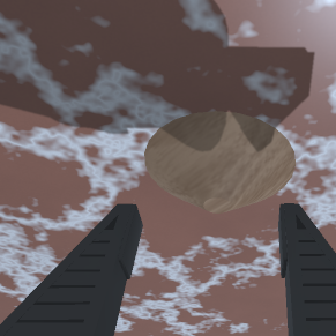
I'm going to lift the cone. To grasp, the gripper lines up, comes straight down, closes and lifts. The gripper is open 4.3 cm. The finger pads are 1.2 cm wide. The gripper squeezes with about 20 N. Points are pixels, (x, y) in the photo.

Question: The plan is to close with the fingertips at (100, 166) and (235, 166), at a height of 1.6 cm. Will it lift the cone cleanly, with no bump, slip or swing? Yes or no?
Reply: No
